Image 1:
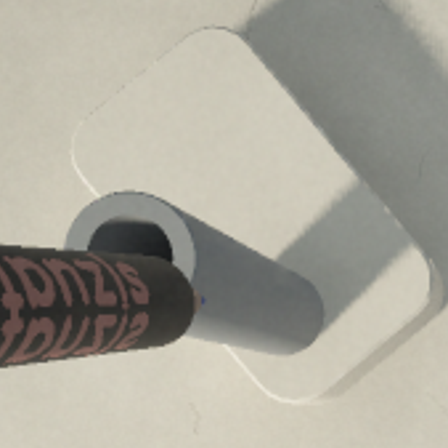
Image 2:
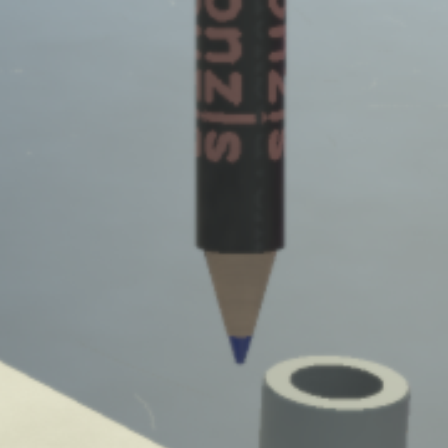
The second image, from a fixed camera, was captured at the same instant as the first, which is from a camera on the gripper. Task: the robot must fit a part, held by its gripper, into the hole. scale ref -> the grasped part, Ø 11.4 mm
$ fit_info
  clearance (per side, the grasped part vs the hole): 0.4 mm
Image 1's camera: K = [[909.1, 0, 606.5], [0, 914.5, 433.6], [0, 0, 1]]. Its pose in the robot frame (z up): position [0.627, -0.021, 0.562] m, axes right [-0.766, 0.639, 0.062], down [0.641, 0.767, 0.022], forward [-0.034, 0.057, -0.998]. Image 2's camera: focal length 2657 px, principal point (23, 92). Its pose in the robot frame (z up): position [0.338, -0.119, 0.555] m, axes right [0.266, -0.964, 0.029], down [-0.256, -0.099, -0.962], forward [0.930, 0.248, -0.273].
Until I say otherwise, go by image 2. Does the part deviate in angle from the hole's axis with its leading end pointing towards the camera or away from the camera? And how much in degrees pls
Towards, 8°

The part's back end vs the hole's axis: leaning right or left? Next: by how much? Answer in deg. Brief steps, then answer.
Leading end at (239, 363)
30 mm back along its center line: (240, 133)
If it were straight, that would be at (252, 140)
The difference has a component of 12.9 px left
At about 7.92 px/mm, that's 12.9 / 7.92 = 1.6 mm
Its back end leans asin(1.6 / 30) = 3° that way, so its leading end points right
So: Left, 3°

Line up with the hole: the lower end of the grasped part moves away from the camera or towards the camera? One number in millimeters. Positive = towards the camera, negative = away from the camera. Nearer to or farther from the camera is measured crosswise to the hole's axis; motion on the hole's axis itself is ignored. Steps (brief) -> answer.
Image 2: leading end at (239, 363), hole at (336, 381)
Image 1: leading end at (201, 300), hole at (130, 256)
Let g be the gap along the axis, d the offset away from image 2's camera, and s the offset to the right in image 2
s ≈ -12.5 mm
In image 2 it looks 1.4 mm out along the axis: 0.93 g + 0.37 d + 0.01 s = 1.4
In image 1 it looks 2.2 mm across the axis (down is positive): 0.93 d - 0.36 s = 2.2
Solving: g = 2.6 mm, d = -2.5 mm
So: -2.5

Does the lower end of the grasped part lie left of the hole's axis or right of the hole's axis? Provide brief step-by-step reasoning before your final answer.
Leading end at (239, 363), hole at (336, 381)
Gap along the axis ≈ 2.6 mm
Pushed straight in, it lands at (238, 381)
Its miss has a component of 97.4 px left
Scale that way ≈ 7.77 px/mm
Offset = 97.4 / 7.77 = 12.5 mm
So: Left
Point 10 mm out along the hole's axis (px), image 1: (95, 244)
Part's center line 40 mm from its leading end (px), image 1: (30, 305)
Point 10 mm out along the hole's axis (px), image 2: (341, 309)
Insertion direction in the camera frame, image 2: [-0.03, 0.96, 0.27]
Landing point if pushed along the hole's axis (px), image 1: (208, 302)
